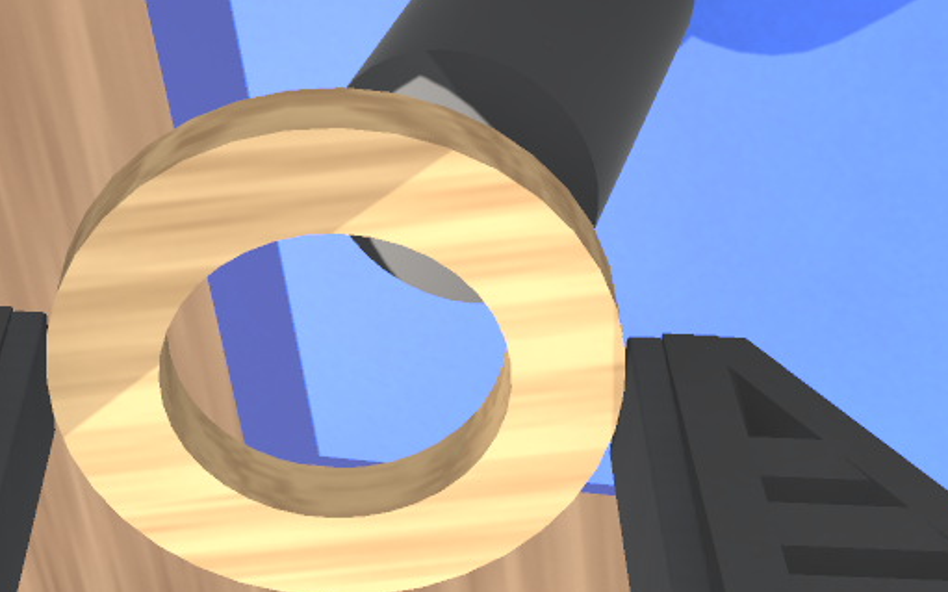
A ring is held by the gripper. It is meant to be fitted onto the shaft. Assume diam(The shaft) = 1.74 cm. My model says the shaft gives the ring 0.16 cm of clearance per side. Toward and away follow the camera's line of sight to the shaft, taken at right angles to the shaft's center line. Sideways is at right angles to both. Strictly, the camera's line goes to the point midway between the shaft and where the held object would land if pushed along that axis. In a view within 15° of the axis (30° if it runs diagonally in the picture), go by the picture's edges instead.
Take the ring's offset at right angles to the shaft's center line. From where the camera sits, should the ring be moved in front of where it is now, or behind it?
in front
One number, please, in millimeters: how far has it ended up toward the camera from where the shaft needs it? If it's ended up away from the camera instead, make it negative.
-9.4 mm
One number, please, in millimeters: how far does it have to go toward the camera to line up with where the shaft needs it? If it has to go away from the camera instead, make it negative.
+9.4 mm
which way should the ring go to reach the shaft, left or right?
right
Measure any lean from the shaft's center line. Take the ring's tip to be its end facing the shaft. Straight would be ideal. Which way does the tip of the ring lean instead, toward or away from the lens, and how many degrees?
Away from the lens, 9°
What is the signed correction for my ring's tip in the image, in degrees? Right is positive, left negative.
16°
